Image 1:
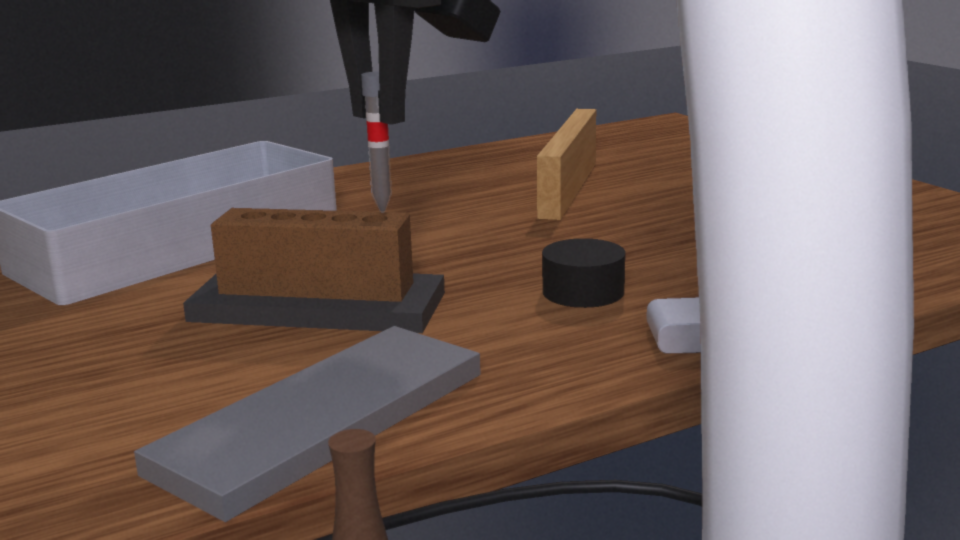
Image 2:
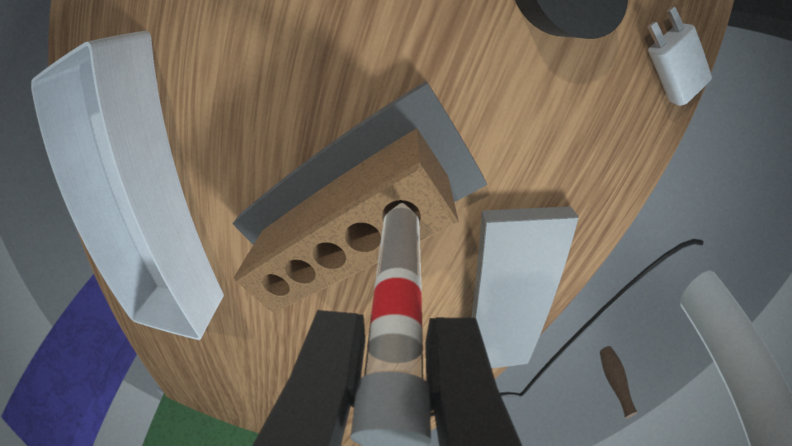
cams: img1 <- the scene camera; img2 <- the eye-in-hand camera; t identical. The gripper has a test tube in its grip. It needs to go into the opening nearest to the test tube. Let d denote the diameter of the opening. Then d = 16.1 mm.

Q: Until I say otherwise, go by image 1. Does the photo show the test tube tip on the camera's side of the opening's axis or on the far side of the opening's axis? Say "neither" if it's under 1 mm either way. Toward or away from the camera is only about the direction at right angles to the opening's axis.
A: far side
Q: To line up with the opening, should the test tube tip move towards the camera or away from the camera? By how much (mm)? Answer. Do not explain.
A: towards, 4 mm
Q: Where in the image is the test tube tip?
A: (382, 212)
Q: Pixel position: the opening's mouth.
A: (374, 218)
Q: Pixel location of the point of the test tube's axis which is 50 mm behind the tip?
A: (378, 134)
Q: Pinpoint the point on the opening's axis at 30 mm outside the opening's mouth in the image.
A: (371, 172)
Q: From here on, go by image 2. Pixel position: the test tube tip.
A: (402, 206)
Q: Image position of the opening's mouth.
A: (401, 216)
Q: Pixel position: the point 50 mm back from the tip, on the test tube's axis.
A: (397, 303)
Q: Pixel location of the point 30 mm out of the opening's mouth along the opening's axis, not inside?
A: (398, 265)
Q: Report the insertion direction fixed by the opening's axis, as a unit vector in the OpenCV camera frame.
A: [0.02, -0.55, 0.83]
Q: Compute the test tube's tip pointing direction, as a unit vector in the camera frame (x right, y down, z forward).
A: [0.02, -0.55, 0.83]
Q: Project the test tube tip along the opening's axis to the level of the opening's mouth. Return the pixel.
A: (402, 203)
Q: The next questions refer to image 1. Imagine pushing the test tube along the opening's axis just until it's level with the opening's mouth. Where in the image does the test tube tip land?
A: (383, 216)
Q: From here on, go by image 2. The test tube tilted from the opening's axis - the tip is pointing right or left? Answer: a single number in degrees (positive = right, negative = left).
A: 0.0
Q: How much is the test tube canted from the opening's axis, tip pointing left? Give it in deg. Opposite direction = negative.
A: 0.0
